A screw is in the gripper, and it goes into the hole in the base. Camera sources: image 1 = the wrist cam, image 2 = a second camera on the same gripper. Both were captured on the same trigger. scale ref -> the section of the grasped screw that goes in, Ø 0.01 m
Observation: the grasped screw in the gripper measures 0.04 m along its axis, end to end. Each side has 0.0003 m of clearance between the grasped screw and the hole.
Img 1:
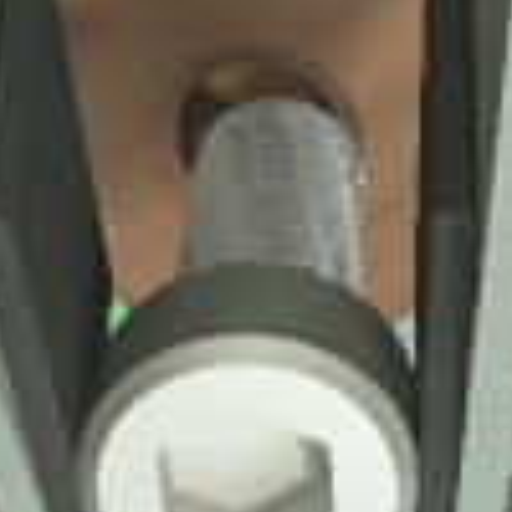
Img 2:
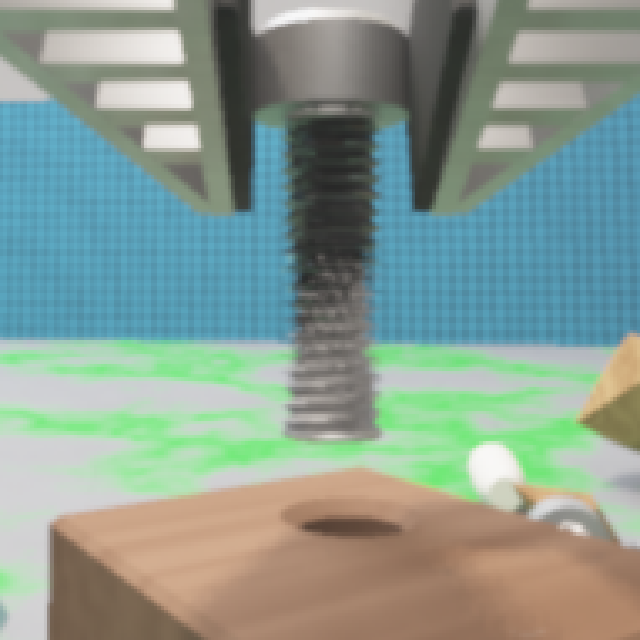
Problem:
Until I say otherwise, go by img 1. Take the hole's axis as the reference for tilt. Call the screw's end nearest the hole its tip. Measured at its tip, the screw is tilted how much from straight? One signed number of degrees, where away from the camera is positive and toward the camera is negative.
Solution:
-3°
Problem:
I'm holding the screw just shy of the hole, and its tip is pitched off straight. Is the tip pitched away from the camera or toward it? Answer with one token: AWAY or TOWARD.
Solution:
TOWARD
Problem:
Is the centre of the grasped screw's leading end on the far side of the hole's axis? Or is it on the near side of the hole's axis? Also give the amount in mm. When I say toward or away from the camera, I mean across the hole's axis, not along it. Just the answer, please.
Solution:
1.3 mm to the near side
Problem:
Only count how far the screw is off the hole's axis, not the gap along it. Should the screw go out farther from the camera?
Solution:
Yes
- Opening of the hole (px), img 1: (256, 142)
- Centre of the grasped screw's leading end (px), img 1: (280, 165)
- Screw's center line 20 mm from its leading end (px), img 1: (265, 304)
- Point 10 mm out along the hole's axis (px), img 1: (248, 193)
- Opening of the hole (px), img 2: (350, 515)
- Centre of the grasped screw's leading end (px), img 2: (332, 436)
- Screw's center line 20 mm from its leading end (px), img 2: (331, 226)
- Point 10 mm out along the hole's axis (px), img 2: (350, 409)
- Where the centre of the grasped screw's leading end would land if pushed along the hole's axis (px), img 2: (332, 518)
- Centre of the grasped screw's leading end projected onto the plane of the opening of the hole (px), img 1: (284, 127)
